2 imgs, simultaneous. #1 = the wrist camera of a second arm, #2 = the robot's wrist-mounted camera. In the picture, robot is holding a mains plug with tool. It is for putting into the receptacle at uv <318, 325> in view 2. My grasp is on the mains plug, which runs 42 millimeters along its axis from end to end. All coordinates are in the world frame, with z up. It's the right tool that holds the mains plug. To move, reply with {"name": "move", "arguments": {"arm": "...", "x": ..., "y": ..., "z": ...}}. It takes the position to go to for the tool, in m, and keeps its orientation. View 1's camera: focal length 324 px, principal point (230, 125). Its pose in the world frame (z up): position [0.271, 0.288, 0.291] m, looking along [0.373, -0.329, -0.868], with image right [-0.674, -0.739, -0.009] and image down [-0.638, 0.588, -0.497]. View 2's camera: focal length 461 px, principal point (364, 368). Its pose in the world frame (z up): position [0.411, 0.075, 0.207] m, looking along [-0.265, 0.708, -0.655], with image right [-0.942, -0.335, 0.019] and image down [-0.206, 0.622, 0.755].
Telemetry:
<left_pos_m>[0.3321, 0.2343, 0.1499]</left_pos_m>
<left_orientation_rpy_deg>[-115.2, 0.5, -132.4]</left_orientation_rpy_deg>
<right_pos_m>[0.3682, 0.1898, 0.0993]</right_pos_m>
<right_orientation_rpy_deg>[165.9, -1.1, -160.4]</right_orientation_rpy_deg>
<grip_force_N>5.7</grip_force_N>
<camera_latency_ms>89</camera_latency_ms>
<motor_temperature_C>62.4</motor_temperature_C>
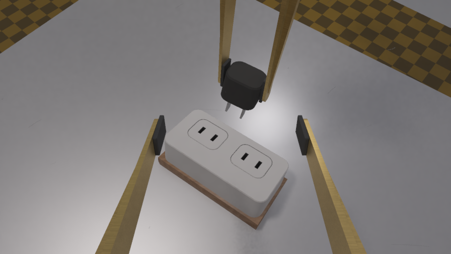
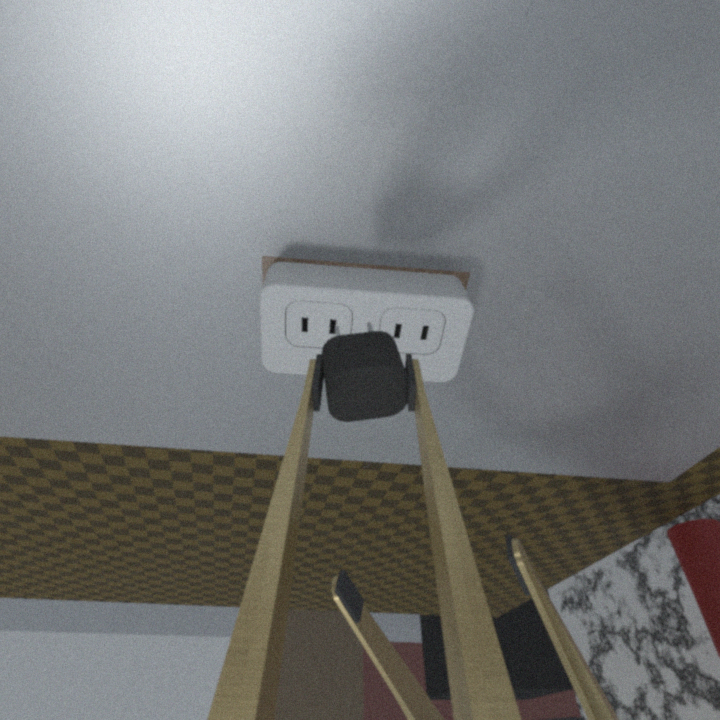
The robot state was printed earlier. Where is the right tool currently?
[0.3682, 0.1898, 0.0993]

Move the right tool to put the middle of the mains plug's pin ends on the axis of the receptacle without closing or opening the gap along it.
{"name": "move", "arguments": {"arm": "right", "x": 0.3788, "y": 0.2055, "z": 0.1024}}
